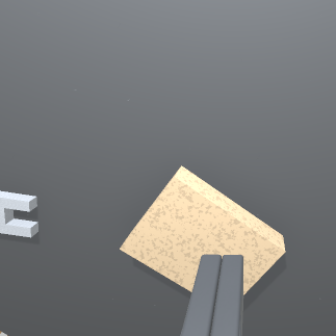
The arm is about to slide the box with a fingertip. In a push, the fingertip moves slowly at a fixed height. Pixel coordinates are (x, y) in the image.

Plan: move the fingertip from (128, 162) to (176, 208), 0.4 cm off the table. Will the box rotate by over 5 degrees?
No.
